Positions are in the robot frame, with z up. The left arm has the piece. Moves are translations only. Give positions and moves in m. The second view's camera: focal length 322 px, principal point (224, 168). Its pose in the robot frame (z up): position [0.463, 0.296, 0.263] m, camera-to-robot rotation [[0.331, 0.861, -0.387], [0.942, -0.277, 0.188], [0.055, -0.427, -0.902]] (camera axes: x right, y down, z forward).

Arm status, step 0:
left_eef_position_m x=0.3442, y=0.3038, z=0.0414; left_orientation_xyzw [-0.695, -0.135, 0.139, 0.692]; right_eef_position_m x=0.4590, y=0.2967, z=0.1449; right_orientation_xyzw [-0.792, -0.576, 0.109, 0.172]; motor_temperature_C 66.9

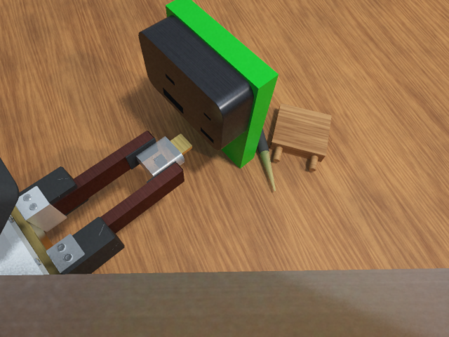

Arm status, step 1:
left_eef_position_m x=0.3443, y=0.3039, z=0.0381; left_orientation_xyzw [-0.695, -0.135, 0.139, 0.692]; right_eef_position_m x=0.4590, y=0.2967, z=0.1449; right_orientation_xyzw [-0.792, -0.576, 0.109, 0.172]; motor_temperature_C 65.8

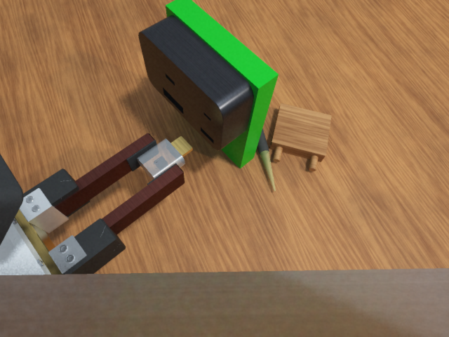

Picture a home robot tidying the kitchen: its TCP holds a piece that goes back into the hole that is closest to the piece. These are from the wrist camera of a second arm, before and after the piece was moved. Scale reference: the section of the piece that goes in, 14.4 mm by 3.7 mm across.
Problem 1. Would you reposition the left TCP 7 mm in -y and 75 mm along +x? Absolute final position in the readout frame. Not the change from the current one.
x=0.4193, y=0.2969, z=0.0381
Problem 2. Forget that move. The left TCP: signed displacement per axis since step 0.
x=0.0001, y=0.0001, z=-0.0033
